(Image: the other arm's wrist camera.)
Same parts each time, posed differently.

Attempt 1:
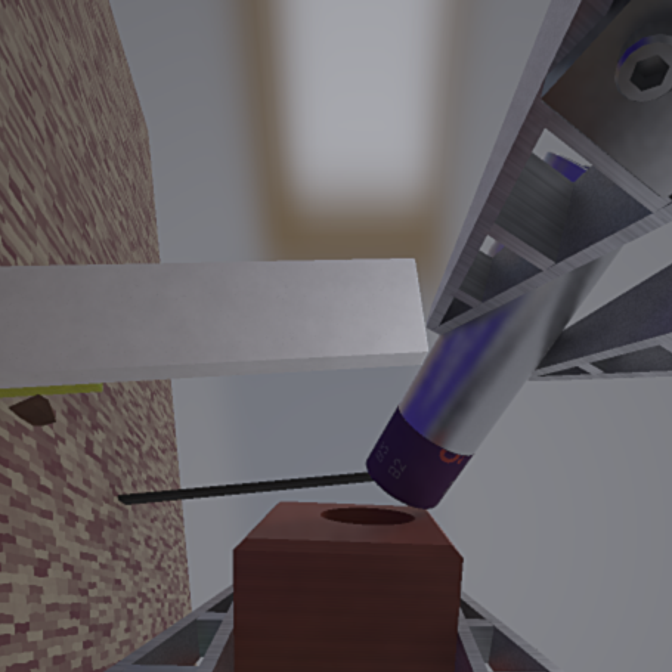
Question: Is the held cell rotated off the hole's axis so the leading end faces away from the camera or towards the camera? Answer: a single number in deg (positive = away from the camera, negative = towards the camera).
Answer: 23
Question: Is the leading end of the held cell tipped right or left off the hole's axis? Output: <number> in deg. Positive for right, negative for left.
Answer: -26
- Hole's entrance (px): (367, 515)
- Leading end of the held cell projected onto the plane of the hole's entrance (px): (401, 507)

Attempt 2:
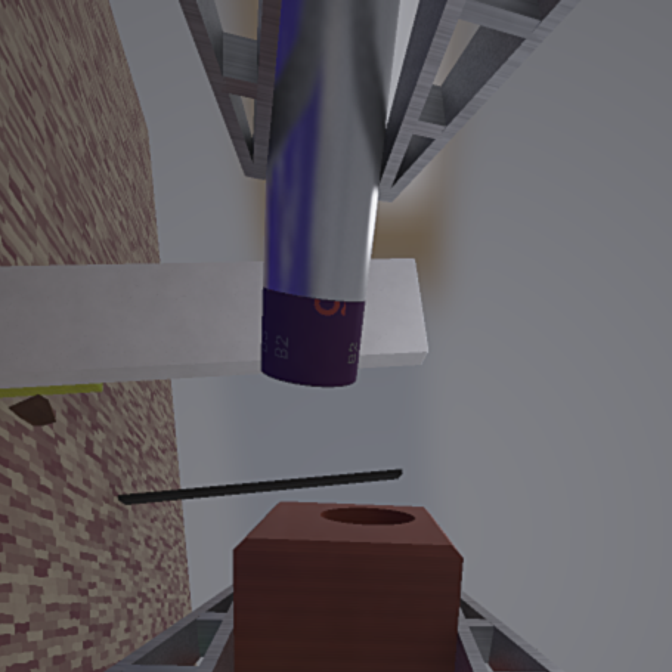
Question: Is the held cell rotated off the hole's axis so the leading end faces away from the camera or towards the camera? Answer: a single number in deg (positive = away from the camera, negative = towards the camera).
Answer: 17
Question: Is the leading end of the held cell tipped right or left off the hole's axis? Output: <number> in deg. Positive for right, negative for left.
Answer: -4
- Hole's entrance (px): (367, 515)
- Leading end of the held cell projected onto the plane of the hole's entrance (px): (306, 510)

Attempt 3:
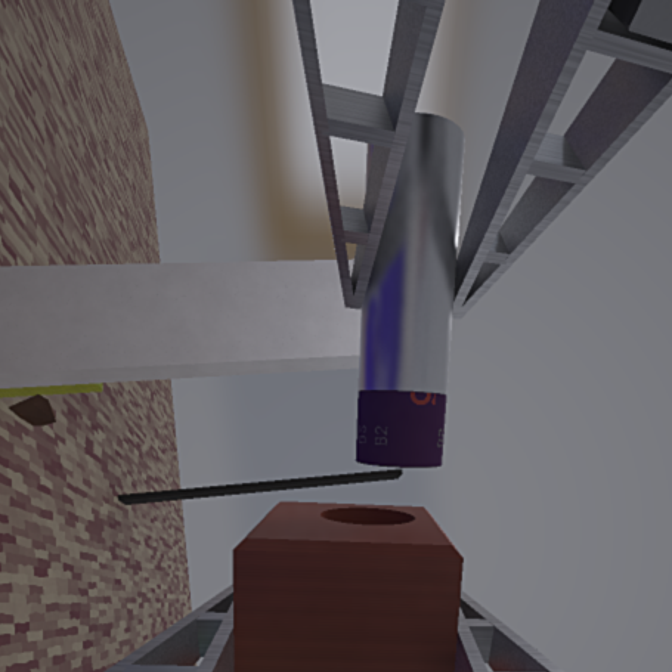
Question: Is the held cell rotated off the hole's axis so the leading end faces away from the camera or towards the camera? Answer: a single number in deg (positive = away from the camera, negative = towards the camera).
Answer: 0
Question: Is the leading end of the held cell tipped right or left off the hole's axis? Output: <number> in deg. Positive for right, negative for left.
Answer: 0
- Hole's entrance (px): (367, 515)
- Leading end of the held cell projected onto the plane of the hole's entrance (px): (396, 508)

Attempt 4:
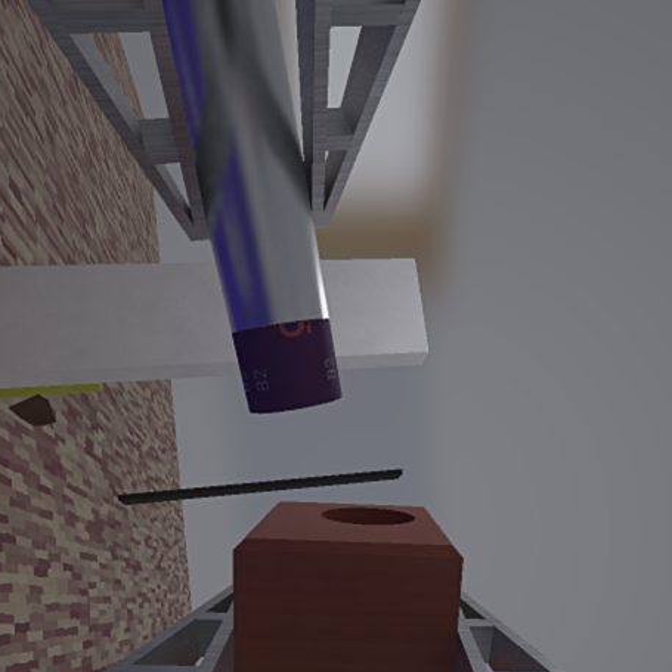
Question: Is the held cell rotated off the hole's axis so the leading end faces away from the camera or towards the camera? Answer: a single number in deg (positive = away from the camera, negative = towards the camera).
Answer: 7
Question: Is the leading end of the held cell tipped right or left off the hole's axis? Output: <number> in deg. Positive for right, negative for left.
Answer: 12
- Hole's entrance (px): (367, 515)
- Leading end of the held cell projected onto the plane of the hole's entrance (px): (295, 509)

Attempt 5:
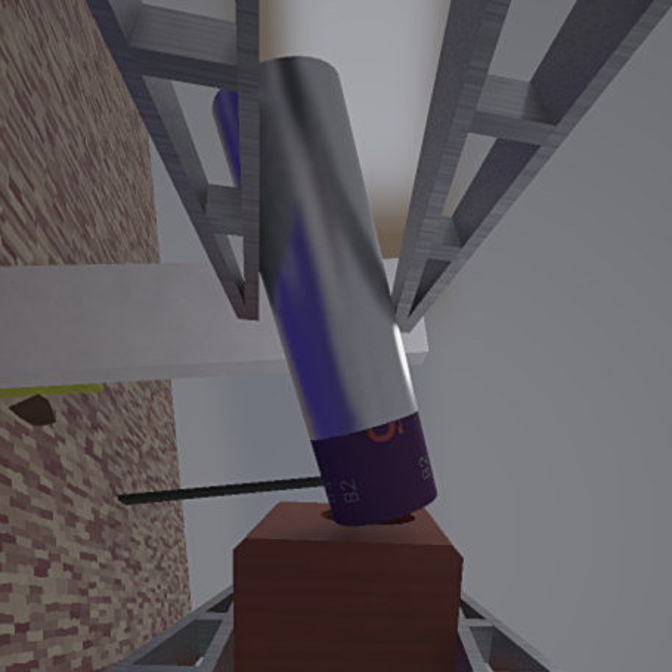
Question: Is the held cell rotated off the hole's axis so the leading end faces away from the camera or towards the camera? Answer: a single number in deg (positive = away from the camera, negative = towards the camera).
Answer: 5
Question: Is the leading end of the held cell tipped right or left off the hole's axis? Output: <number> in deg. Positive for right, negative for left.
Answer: 17
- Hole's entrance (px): (367, 515)
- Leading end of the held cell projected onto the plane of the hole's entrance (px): (384, 529)

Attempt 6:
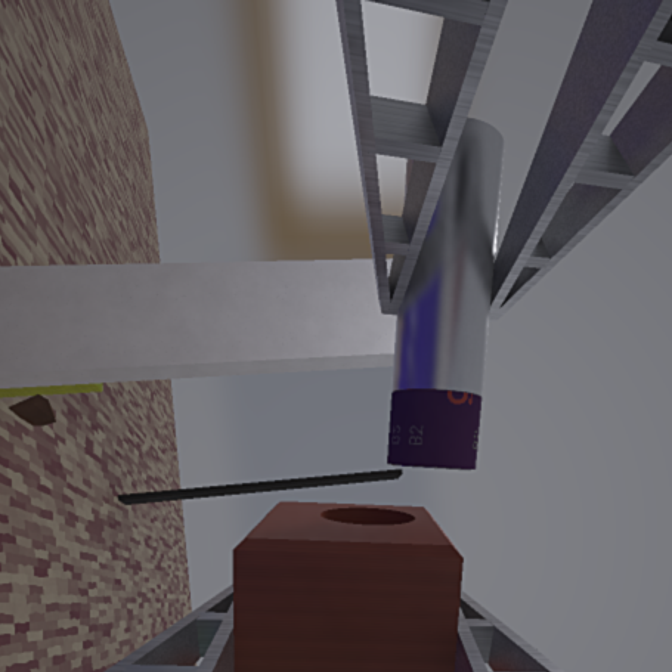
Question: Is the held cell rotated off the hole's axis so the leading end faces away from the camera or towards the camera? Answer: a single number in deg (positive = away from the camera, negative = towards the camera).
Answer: -4
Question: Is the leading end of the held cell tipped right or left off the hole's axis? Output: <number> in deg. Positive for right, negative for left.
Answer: -1
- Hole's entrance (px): (367, 515)
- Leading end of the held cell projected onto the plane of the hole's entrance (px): (427, 512)

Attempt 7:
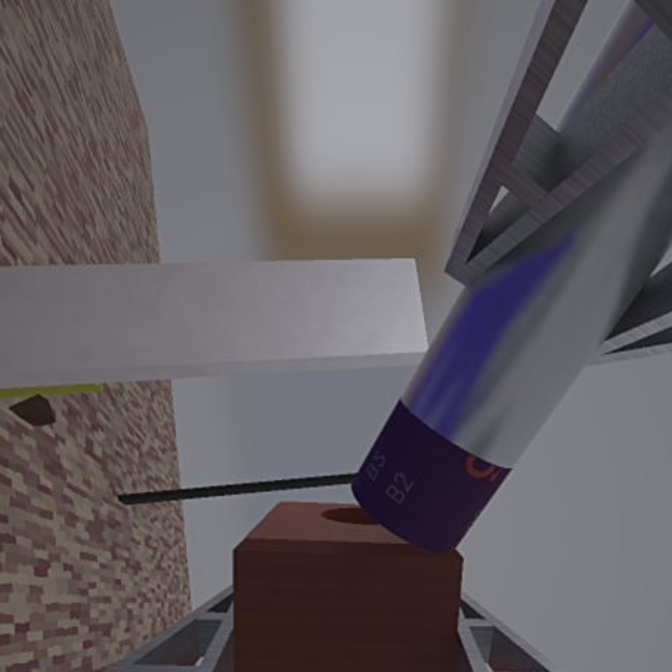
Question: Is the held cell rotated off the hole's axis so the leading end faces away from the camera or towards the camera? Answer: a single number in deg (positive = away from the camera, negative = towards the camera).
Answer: 14
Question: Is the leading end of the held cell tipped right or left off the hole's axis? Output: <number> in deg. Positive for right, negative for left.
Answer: -27
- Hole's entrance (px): (367, 515)
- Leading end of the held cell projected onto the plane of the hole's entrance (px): (402, 546)

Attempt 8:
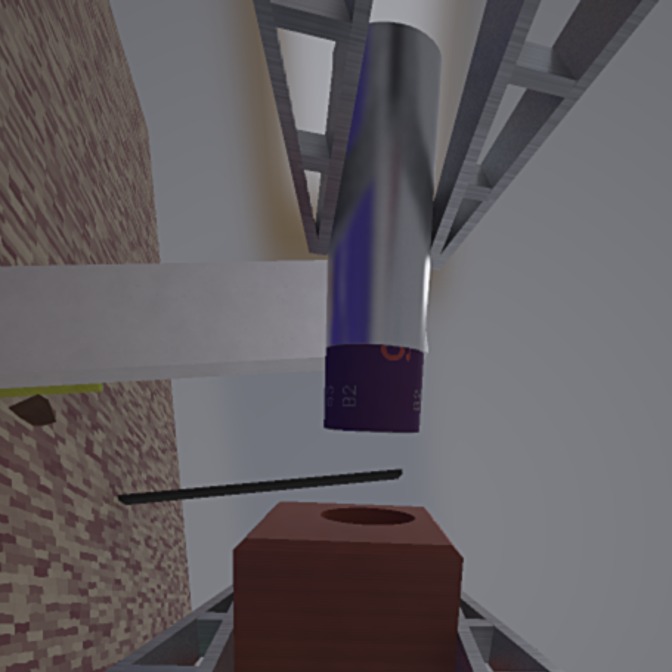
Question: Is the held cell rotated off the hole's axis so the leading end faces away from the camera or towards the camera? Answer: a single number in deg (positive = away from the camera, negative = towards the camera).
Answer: 0
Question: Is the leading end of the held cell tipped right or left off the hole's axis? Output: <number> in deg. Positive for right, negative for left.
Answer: 0
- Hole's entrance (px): (367, 515)
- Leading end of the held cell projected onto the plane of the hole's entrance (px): (367, 515)
